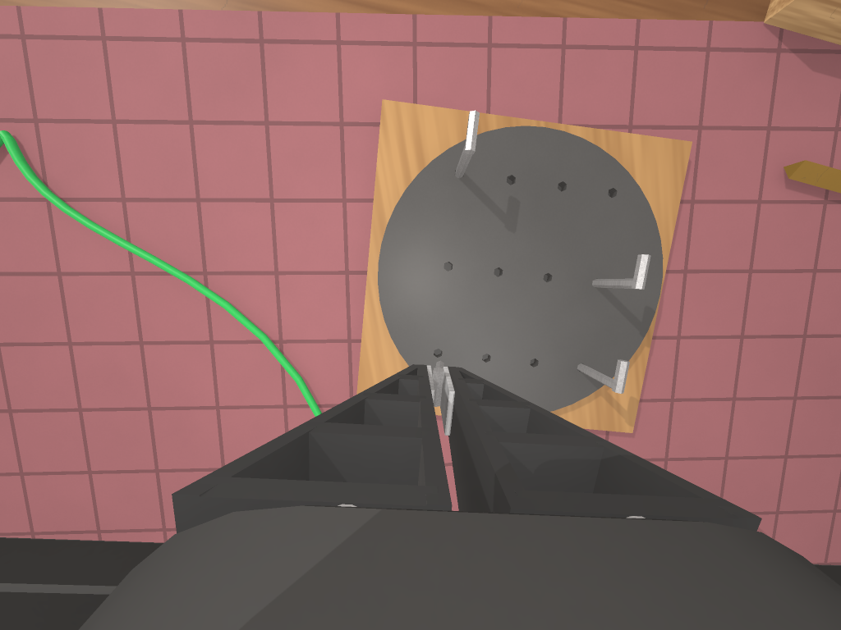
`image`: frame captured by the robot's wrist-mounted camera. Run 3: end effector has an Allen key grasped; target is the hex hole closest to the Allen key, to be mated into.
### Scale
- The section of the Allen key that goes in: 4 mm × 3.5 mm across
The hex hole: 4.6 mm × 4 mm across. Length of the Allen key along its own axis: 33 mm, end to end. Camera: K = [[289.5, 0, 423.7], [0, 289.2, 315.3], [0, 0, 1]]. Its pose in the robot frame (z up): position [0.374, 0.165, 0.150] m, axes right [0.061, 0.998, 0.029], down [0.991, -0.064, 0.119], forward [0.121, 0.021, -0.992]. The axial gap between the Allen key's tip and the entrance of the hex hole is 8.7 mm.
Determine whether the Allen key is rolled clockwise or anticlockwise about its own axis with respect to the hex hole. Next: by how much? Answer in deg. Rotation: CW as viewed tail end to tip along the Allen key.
Can't tell exactly from this view: probably between 20° clockwise and 9° anticlockwise. A closer look or another angle would help.
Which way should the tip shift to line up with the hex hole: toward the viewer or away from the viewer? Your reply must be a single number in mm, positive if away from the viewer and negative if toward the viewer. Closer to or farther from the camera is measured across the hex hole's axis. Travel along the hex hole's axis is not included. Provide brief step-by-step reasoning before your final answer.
Tip at (440,364), hex hole at (438,353)
Gap along the axis ≈ 8.7 mm
Pushed straight in, it lands at (438,359)
Its miss has a component of 6.1 px away from the viewer
Scale that way ≈ 2.02 px/mm
Offset = 6.1 / 2.02 = 3.0 mm
So: -3.0
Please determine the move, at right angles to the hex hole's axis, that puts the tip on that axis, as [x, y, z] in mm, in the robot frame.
[-3.1, -0.1, 0.0]
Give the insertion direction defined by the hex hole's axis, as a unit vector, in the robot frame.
[0.00, 0.00, -1.00]
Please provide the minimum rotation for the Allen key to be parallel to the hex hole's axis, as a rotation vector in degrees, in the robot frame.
[-8, -5, 0]
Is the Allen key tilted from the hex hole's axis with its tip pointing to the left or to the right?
Right
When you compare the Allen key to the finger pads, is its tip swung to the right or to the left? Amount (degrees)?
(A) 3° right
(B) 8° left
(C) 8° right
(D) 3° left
C
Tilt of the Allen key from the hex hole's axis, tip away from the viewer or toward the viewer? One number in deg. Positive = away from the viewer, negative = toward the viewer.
-4
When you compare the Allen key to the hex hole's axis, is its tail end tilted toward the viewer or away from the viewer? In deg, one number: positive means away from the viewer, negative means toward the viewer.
4
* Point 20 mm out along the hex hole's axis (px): (441,365)
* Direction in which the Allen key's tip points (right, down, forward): [0.10, -0.22, 0.97]
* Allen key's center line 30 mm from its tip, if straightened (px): (447,389)
